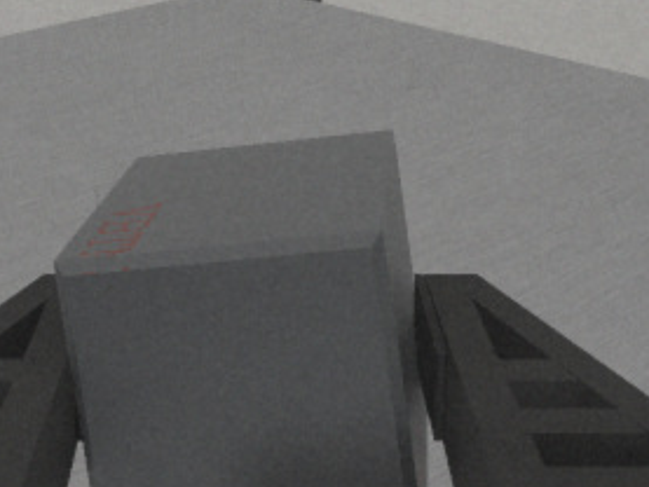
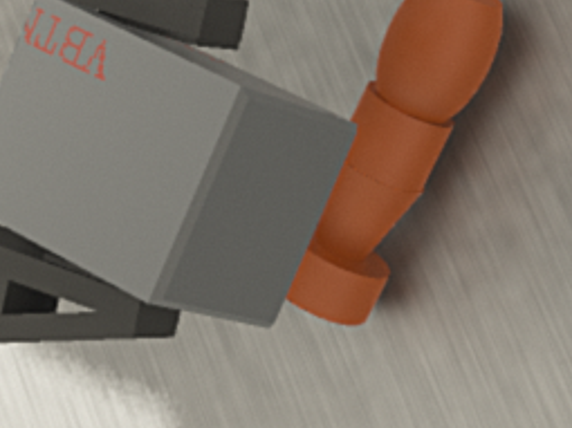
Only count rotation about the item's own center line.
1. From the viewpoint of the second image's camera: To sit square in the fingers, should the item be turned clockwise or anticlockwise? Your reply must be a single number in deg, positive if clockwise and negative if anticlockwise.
-8.2

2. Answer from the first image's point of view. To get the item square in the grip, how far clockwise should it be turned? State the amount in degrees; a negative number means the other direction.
8.2

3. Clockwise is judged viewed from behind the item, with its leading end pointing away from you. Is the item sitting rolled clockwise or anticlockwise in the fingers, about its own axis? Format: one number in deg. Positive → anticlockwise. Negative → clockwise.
8.2

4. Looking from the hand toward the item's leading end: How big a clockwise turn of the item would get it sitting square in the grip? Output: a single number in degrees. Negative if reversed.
8.2
